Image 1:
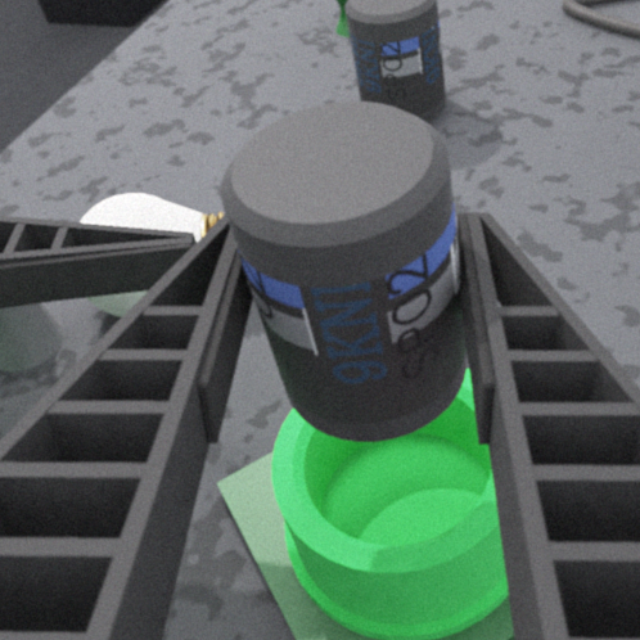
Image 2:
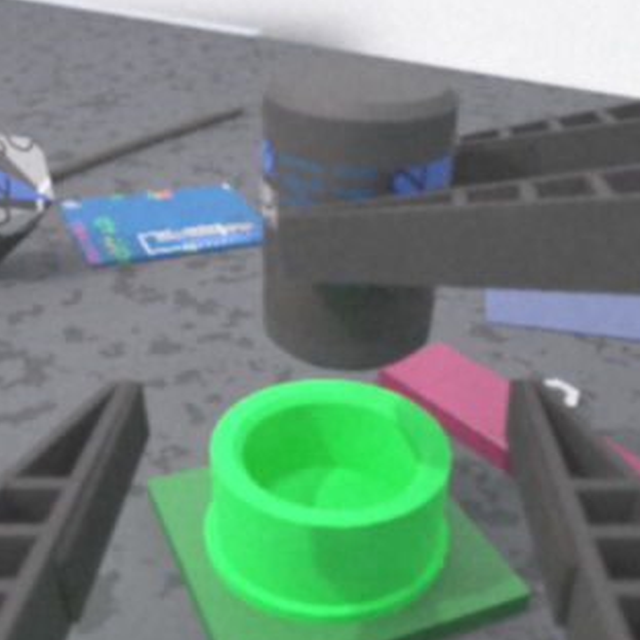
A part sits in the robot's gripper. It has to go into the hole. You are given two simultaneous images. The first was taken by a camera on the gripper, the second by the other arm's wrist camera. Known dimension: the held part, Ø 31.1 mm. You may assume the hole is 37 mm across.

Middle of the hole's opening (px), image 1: [395, 451]
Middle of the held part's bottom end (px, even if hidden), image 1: [376, 371]
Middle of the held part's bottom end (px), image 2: [346, 332]
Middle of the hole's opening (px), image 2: [331, 444]
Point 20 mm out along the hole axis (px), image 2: [336, 361]
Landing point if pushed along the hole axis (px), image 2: [339, 446]
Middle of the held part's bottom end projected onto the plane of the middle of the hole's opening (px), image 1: [394, 458]

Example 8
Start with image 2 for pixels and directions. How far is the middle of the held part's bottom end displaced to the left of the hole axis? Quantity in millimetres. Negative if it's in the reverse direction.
-2

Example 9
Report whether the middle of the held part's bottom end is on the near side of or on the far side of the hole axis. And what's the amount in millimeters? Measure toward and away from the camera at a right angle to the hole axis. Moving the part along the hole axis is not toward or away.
0 mm

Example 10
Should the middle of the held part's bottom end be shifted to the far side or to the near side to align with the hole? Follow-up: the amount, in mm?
0 mm

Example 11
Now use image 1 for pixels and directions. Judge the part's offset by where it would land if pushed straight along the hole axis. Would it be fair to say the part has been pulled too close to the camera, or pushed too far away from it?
pulled

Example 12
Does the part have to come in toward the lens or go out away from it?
out
